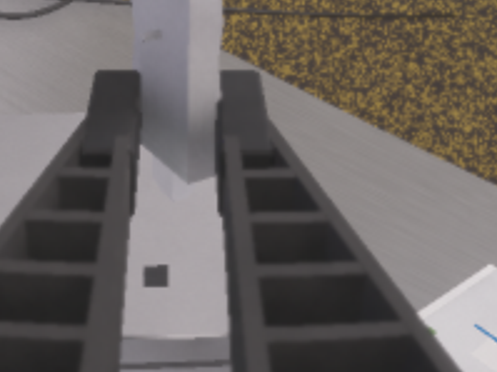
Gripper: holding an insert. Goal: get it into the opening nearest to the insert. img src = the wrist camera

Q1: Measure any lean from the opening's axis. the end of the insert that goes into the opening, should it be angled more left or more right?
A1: right
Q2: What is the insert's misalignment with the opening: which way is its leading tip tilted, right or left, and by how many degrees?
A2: Left, 3 degrees
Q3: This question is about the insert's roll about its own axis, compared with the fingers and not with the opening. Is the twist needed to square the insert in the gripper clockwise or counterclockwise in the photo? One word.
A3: clockwise
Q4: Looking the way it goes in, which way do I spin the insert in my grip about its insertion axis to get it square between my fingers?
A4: Clockwise
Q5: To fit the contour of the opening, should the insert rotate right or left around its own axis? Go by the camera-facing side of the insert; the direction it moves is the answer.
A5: Left
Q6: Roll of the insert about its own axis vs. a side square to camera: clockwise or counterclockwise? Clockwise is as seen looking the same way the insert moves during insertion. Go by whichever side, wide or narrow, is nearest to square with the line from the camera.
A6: Counterclockwise
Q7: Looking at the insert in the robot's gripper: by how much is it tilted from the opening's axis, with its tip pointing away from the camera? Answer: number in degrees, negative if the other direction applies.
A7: +1
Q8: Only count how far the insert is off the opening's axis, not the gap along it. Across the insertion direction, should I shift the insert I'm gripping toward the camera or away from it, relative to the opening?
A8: I should shift it away from the camera.
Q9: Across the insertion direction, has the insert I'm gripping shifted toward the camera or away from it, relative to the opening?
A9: It has shifted toward the camera.
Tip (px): [174, 194]
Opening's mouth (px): [155, 275]
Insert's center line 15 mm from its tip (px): [174, 107]
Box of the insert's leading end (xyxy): [160, 186, 187, 202]
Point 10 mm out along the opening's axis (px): [151, 227]
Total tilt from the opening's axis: 4°
